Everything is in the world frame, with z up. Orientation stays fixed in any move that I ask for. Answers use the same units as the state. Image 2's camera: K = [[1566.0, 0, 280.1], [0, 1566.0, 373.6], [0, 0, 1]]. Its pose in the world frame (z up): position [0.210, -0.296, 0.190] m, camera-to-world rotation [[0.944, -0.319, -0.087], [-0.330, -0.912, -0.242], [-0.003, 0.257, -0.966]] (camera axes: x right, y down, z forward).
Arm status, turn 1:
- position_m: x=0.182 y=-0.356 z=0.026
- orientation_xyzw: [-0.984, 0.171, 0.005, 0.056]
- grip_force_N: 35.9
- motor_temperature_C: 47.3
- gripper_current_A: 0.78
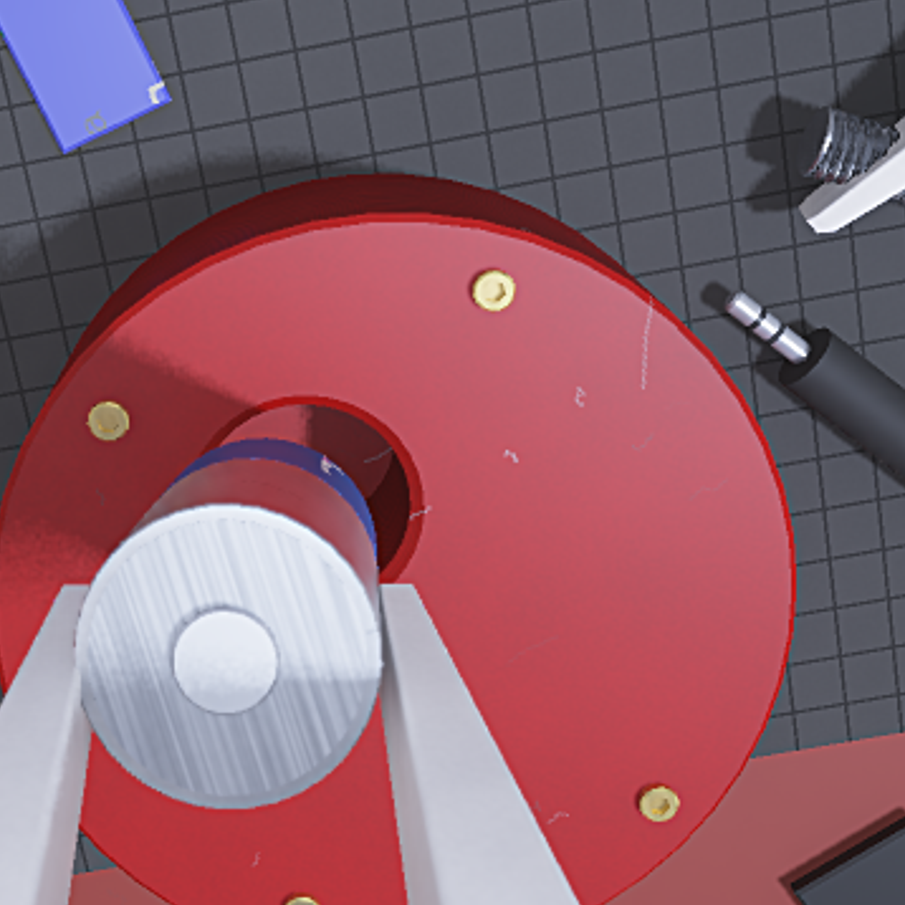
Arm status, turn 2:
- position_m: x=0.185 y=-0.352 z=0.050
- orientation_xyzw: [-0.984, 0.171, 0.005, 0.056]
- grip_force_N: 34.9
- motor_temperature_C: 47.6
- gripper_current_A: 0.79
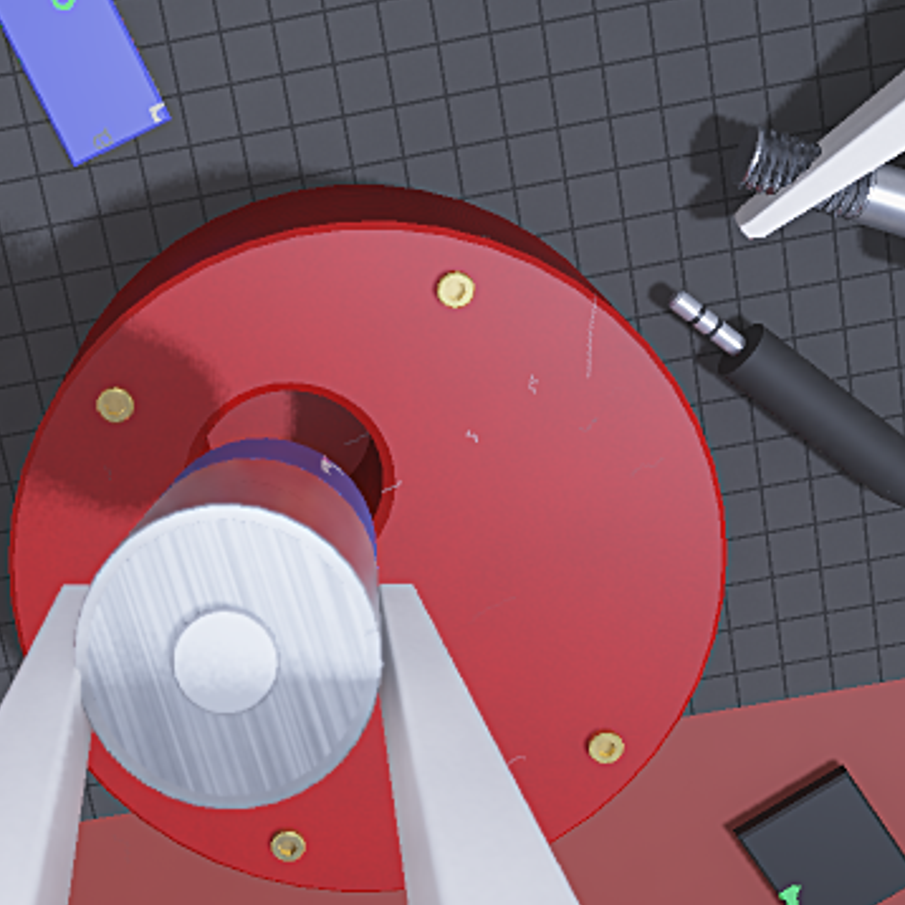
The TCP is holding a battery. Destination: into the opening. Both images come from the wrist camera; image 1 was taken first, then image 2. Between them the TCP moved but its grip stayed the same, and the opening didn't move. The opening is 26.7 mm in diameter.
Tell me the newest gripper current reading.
0.79 A
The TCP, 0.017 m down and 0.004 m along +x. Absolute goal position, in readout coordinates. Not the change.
x=0.189 y=-0.352 z=0.033
